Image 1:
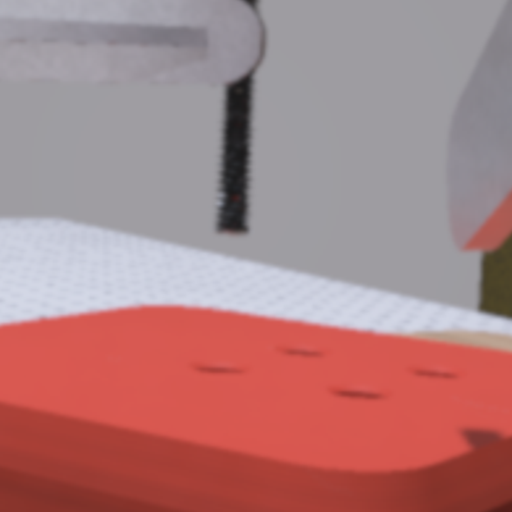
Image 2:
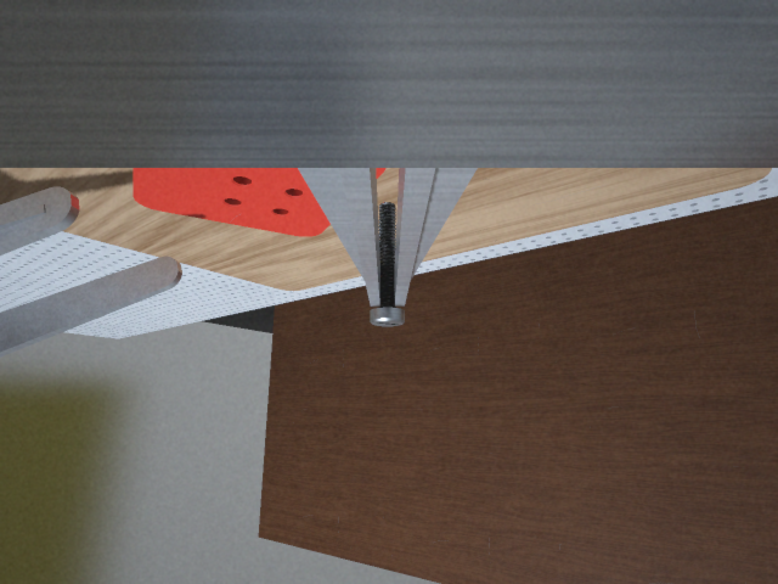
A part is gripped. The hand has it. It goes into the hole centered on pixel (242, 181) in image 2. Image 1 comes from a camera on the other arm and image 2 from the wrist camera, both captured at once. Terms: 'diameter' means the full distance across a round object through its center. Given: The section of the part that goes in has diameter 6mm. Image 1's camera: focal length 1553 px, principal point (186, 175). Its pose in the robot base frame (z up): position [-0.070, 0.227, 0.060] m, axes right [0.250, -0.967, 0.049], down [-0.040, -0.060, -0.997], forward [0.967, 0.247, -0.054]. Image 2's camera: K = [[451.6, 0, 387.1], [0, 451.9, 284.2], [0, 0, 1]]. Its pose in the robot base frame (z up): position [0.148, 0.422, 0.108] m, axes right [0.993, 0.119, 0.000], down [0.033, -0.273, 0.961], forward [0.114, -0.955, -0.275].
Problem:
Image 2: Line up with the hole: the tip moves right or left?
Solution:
Left
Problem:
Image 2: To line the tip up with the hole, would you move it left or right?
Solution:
Left
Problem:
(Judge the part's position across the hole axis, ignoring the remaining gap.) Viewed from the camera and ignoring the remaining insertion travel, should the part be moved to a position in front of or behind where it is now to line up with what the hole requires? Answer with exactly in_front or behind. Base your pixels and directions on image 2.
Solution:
behind
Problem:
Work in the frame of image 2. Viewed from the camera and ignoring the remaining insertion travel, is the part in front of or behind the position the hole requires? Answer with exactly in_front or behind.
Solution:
in_front
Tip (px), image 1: (231, 232)
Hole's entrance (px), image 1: (219, 367)
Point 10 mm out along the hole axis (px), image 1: (223, 285)
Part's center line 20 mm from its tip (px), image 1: (238, 104)
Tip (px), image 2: (387, 205)
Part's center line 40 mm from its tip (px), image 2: (387, 318)
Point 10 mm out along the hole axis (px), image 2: (240, 206)
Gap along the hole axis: 11.7 mm
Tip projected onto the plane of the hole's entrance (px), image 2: (387, 175)
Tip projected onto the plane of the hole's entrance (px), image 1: (228, 307)
